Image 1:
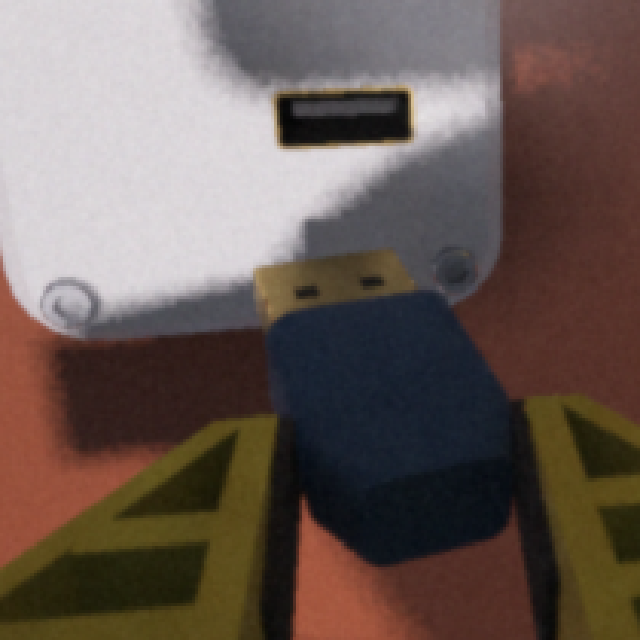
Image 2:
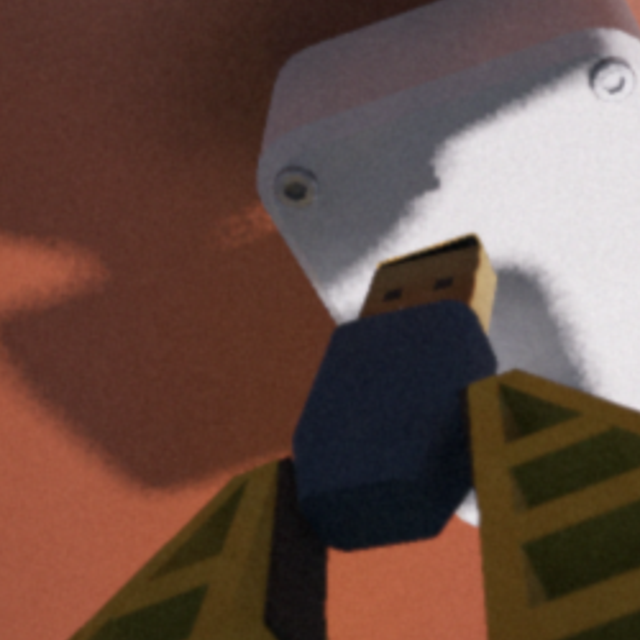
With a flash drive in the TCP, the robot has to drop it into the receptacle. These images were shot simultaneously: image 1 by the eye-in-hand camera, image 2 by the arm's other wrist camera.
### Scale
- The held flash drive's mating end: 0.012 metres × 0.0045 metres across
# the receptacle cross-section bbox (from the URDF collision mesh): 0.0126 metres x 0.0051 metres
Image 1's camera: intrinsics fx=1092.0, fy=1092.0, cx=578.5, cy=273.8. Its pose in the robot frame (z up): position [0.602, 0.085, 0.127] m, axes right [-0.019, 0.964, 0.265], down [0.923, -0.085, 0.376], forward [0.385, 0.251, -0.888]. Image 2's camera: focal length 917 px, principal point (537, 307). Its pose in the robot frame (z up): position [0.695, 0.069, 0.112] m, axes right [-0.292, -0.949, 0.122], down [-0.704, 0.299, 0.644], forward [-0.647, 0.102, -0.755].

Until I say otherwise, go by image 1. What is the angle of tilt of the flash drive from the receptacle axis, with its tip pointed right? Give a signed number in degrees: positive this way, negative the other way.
-8

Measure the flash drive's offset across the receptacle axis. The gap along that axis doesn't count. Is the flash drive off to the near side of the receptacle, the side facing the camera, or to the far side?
far

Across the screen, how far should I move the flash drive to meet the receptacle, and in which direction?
4.8 mm to the right

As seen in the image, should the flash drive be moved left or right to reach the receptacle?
Right

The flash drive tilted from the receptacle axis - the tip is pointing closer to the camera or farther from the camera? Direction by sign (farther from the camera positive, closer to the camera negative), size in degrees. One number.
-8

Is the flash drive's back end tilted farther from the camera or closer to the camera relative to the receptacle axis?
farther

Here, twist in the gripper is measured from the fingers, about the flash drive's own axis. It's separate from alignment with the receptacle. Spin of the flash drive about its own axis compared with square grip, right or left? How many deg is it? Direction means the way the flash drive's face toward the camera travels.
right, 1°

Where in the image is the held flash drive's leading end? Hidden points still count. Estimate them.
(325, 278)

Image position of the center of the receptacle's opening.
(345, 118)

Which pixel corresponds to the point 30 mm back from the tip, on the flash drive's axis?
(429, 494)

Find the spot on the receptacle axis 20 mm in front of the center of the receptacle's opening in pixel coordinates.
(364, 181)

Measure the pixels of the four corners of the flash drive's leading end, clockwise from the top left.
(251, 266), (392, 245), (394, 290), (256, 312)

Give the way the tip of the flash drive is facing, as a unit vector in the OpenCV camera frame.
[-0.41, -0.46, 0.79]

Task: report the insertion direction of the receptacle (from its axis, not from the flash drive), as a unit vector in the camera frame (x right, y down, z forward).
[-0.26, -0.38, 0.89]

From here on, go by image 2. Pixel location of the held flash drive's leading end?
(435, 274)

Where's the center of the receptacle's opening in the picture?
(433, 264)

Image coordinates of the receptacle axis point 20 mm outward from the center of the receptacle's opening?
(440, 379)

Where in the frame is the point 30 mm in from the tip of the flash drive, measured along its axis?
(376, 498)

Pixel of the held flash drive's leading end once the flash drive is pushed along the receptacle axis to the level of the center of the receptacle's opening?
(430, 191)

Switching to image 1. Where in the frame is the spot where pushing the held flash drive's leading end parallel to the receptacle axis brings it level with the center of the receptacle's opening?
(316, 219)

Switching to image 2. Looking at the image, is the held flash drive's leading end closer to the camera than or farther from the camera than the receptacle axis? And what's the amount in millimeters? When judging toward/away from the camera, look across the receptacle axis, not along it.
closer, 10.6 mm

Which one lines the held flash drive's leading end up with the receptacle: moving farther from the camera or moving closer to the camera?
farther

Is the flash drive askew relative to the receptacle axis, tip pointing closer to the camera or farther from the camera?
farther

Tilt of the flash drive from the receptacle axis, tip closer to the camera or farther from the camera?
farther
